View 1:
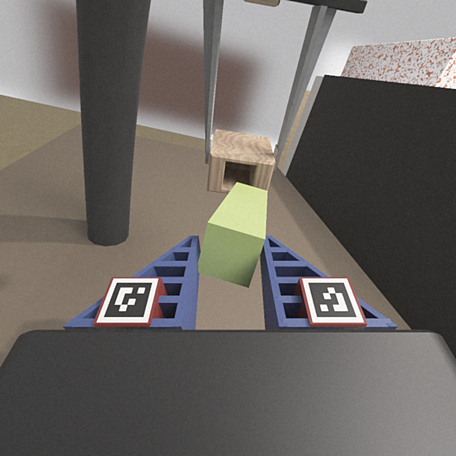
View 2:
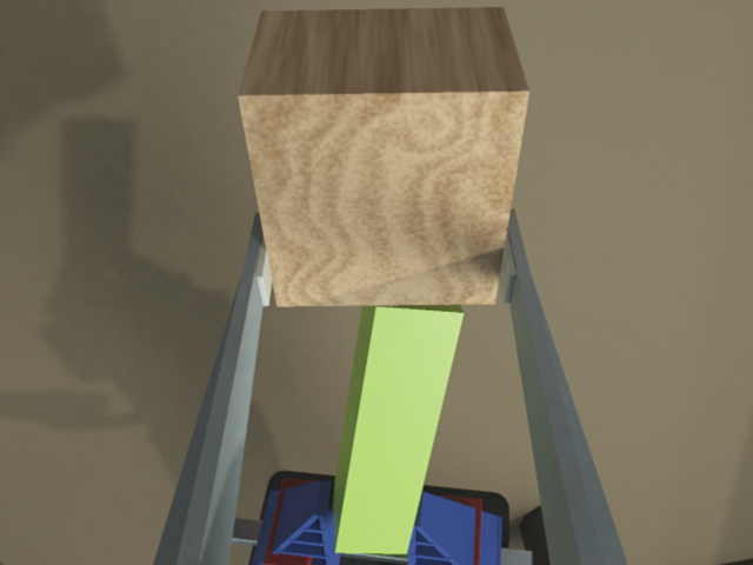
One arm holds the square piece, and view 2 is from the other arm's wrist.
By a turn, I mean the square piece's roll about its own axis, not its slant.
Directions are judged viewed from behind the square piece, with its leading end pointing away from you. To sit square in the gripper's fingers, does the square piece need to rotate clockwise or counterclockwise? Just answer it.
Counterclockwise
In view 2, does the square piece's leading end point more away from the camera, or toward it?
Toward
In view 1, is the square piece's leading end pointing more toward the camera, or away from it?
Away
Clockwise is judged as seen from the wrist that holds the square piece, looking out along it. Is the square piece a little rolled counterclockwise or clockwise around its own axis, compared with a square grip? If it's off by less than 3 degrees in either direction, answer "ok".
Clockwise
